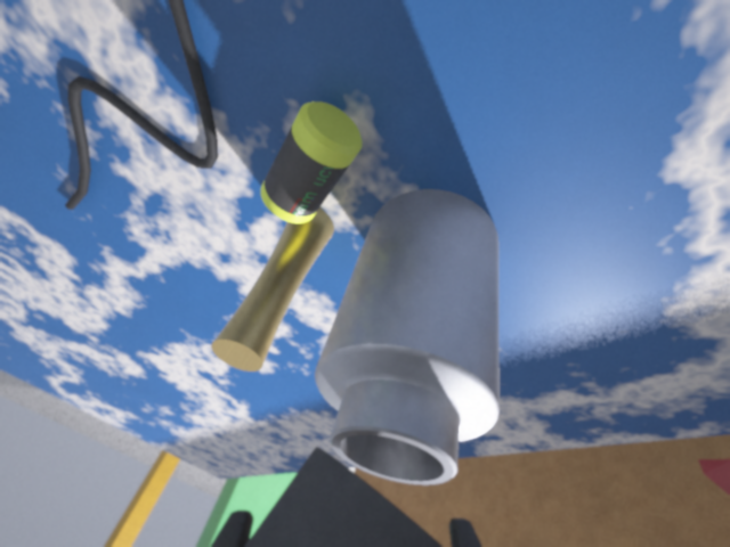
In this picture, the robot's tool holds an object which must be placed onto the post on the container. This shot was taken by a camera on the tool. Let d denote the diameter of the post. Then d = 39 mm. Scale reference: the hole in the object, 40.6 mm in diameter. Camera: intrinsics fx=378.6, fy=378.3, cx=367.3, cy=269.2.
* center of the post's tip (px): (390, 459)
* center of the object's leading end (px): (381, 500)
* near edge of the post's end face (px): (395, 434)
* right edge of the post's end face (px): (452, 476)
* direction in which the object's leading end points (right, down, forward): [0.58, -0.68, 0.45]
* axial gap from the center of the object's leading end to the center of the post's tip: 12.9 mm
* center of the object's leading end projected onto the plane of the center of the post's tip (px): (390, 451)
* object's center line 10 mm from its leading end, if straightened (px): (372, 544)
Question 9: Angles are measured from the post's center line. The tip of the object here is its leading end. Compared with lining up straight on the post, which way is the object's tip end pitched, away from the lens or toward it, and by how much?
Toward the lens, 11°
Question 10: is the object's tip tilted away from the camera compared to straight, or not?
no
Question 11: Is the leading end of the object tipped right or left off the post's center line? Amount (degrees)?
right, 22 deg
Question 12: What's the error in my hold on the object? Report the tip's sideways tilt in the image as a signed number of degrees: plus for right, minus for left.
22°
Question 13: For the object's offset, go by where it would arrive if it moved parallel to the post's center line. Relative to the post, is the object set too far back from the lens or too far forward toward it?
Too far forward toward the lens, 6.3 mm.
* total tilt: 24 deg
